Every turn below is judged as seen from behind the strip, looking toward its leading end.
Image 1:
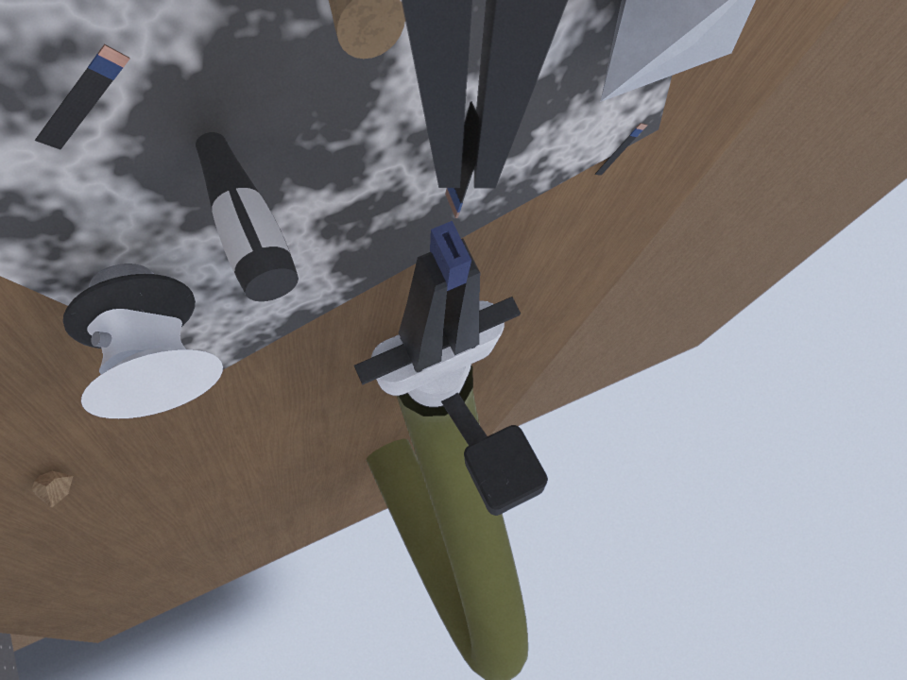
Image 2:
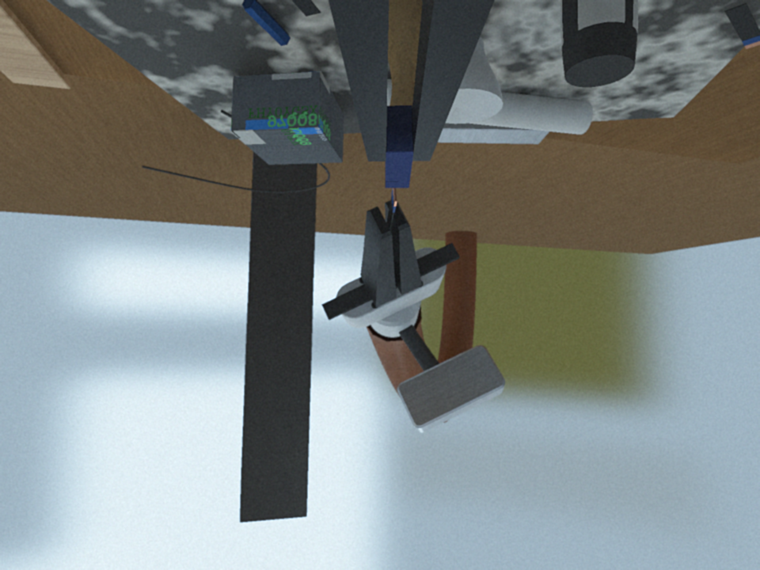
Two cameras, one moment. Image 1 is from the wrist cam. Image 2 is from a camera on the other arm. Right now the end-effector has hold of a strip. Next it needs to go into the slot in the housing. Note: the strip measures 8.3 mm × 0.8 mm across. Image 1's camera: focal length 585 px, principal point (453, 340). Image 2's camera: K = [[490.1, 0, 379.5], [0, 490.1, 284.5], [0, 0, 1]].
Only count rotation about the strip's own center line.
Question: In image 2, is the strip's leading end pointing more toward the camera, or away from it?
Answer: toward

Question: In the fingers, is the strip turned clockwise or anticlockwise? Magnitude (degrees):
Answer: 22° anticlockwise
